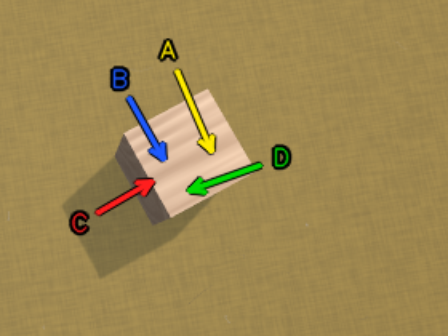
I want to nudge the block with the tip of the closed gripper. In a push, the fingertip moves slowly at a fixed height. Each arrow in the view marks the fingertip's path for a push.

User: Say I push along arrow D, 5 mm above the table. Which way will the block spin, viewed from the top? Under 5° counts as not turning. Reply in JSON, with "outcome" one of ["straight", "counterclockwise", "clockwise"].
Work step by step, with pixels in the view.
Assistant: The push goes from [259, 165] to [190, 190].
In the view, it goes mostly left.
The center of mass is at [177, 163]. Projected to the push's height, it's at [169, 170].
The push's line passes below the center of mass.
Pushing left, below the center of mass, turns it clockwise.
Answer: {"outcome": "clockwise"}
